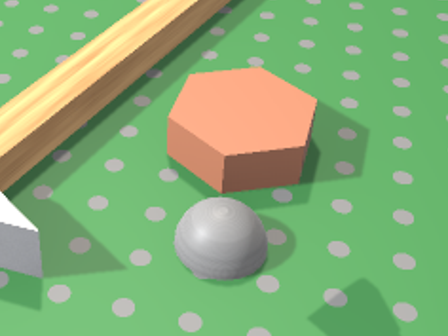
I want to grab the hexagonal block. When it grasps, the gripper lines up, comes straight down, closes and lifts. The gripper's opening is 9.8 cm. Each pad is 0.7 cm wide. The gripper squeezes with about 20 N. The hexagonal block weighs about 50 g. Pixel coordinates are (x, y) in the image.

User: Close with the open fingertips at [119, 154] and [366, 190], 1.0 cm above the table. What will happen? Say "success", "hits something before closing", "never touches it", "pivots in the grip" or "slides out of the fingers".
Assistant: slides out of the fingers
